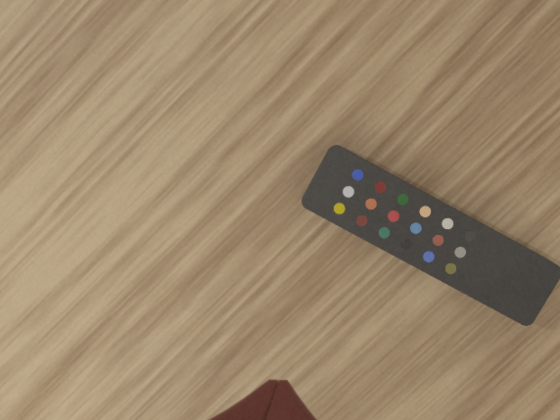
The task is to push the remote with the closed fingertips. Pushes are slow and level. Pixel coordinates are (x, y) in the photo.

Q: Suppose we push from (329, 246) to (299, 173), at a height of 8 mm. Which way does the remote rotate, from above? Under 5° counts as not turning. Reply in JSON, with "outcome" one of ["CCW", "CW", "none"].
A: {"outcome": "CW"}
